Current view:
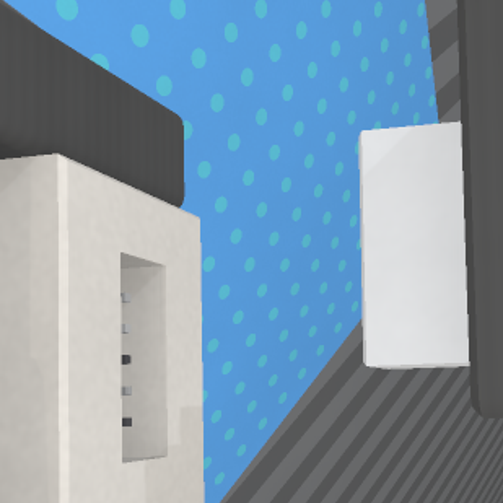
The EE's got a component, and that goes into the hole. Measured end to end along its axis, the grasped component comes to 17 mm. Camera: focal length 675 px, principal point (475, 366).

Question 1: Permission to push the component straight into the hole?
Not yet. Move the component 7 mm down in the image and 3 mm away from the camera. Then push it straight in.
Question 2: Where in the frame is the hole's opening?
(145, 358)
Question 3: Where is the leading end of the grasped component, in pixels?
(371, 255)
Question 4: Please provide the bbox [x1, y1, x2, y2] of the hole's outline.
[120, 251, 167, 463]
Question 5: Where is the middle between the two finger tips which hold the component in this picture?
(497, 241)
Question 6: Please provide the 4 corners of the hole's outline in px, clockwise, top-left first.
(120, 251), (165, 265), (167, 456), (122, 463)
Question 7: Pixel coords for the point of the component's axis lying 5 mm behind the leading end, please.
(442, 251)
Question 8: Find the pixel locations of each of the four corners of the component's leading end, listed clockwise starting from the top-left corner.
(357, 131), (379, 157), (384, 369), (361, 366)
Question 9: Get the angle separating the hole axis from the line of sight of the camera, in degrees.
54°
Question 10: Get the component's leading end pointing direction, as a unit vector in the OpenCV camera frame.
[-0.99, 0.04, 0.16]
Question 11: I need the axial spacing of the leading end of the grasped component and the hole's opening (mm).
20 mm
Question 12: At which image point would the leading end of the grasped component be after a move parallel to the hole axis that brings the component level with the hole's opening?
(107, 274)
